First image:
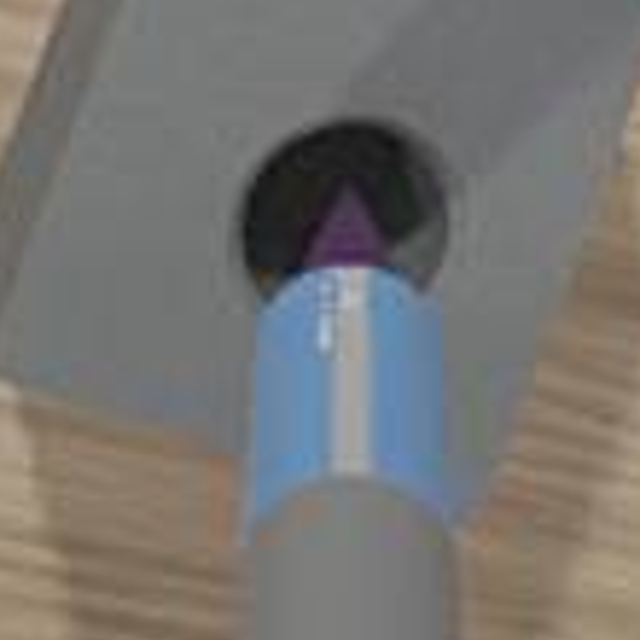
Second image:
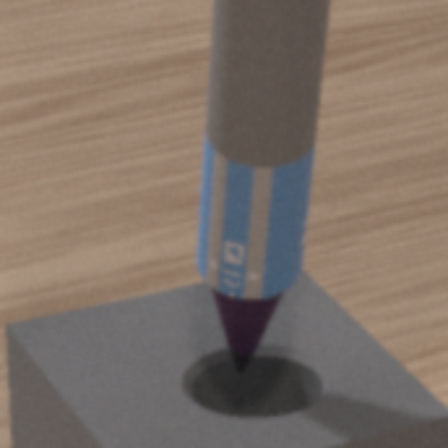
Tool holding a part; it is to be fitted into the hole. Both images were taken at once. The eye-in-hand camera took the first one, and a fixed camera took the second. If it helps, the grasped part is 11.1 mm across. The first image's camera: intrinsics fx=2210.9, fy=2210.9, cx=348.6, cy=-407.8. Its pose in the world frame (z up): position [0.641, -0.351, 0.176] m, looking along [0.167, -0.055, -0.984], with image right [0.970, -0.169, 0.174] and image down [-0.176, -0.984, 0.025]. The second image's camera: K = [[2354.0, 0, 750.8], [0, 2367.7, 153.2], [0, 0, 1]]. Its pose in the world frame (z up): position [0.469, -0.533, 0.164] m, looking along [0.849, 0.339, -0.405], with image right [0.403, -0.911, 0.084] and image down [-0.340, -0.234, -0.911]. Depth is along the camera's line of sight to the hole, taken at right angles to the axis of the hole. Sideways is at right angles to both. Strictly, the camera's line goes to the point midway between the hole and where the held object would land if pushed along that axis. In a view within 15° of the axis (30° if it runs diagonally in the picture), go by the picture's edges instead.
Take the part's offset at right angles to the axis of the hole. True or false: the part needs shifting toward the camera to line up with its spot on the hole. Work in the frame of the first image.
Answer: False
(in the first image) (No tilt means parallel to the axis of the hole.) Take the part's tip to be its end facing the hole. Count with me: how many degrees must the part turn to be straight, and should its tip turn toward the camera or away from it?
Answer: 8.3 degrees, away from the camera.
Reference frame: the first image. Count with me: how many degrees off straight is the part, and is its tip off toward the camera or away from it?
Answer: 8.3 degrees, toward the camera.
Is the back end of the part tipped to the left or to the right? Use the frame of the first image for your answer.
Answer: left
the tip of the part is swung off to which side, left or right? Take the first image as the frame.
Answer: right
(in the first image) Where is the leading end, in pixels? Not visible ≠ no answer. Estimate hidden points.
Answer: (349, 196)
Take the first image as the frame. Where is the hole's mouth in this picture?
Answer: (348, 233)
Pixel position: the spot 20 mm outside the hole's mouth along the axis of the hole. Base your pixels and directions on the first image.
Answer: (408, 340)
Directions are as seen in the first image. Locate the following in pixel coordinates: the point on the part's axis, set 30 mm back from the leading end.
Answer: (349, 500)
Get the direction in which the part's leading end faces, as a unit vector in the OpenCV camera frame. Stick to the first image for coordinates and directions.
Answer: [0.00, -0.28, 0.96]
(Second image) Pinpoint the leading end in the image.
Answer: (240, 369)
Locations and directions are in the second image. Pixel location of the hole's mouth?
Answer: (257, 380)
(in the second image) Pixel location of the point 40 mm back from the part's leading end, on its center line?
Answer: (264, 92)
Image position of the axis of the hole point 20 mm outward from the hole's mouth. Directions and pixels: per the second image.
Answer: (257, 215)
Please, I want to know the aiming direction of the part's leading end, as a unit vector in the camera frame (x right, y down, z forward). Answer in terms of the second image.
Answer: [-0.20, 0.74, 0.64]
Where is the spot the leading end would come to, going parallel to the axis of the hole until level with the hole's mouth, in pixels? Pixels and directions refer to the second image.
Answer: (240, 372)
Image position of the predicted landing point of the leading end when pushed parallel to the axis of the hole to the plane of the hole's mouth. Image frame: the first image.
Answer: (348, 195)
